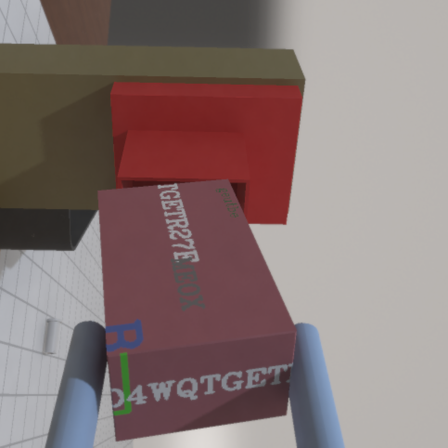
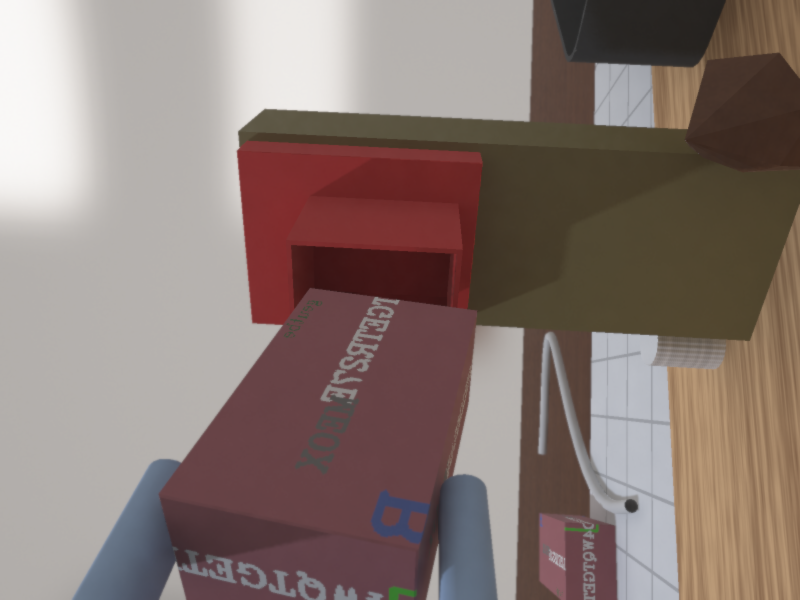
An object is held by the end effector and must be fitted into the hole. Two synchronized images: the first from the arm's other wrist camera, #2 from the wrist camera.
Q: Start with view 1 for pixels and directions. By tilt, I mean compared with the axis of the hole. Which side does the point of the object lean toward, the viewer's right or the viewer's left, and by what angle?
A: The viewer's left, 10°
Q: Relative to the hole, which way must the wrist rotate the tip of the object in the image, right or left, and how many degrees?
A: Right, 10 degrees
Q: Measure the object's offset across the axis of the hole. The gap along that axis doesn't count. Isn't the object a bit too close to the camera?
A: Yes
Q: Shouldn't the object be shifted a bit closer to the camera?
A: No
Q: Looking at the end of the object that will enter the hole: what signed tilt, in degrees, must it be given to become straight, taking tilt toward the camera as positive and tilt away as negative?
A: 3°
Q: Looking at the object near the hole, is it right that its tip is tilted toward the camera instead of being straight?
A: No
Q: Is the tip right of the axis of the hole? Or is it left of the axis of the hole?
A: left
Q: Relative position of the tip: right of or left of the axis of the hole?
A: left
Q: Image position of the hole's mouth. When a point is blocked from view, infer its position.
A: (183, 216)
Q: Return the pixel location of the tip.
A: (164, 221)
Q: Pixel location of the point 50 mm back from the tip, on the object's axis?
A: (190, 330)
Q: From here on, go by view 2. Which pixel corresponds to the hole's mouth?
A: (372, 299)
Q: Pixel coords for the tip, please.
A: (391, 346)
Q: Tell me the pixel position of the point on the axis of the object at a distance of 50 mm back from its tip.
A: (326, 495)
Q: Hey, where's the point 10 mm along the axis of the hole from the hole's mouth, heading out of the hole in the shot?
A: (369, 318)
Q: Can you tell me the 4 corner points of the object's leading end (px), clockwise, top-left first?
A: (310, 287), (477, 309), (468, 402), (316, 377)
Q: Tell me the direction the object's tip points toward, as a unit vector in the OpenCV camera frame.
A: [0.23, -0.49, 0.84]
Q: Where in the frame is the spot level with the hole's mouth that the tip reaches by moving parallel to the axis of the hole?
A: (394, 322)
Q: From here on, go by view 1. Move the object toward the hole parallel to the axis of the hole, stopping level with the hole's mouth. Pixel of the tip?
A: (166, 200)
